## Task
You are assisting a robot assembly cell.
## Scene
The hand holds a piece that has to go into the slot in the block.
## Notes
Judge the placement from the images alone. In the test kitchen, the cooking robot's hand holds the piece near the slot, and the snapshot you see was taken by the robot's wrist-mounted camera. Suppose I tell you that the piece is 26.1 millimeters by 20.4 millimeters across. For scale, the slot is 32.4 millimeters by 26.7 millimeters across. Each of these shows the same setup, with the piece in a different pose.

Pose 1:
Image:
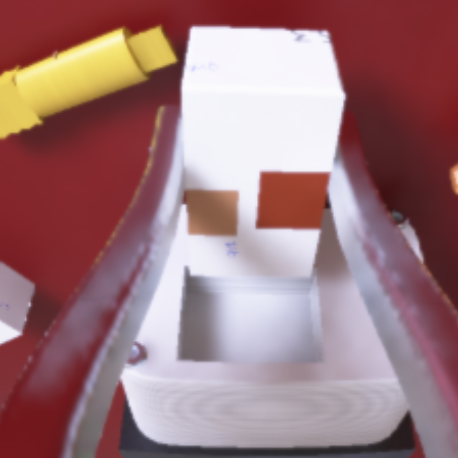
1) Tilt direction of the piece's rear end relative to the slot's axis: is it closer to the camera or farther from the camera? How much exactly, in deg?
0.0 degrees
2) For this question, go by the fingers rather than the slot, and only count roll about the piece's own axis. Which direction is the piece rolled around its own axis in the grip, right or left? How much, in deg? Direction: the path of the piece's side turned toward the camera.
0.0 degrees
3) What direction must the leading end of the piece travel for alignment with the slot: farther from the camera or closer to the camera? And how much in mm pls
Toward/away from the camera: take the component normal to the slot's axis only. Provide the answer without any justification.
11.3 mm closer
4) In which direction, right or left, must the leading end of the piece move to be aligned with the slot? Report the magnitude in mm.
1.3 mm right
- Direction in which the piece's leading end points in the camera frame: [-0.05, 0.79, 0.61]

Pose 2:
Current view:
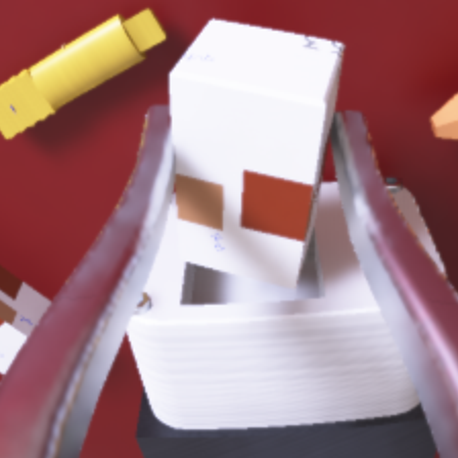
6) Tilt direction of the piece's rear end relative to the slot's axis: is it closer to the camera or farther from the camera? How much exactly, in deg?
12.9 degrees closer
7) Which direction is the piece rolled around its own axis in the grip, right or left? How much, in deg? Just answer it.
16.7 degrees left
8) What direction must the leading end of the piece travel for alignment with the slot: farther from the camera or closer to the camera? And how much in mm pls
1.4 mm farther
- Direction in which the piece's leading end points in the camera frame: [-0.05, 0.79, 0.61]

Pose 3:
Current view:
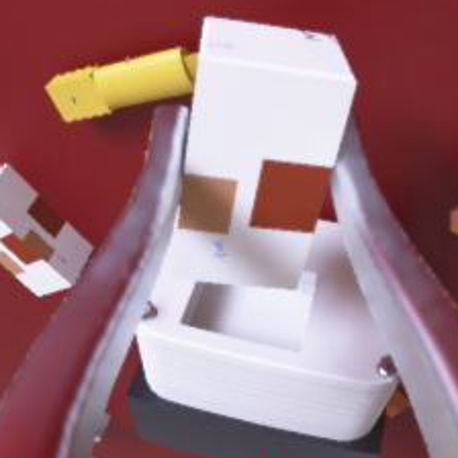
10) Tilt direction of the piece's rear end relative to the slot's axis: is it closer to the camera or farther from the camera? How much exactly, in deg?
9.6 degrees farther
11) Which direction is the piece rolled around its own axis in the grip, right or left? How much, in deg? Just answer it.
0.6 degrees right
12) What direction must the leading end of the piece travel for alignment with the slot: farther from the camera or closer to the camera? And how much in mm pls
9.9 mm farther
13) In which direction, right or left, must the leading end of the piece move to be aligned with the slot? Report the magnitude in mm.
4.8 mm right
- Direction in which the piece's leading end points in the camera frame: [-0.17, 0.87, 0.47]
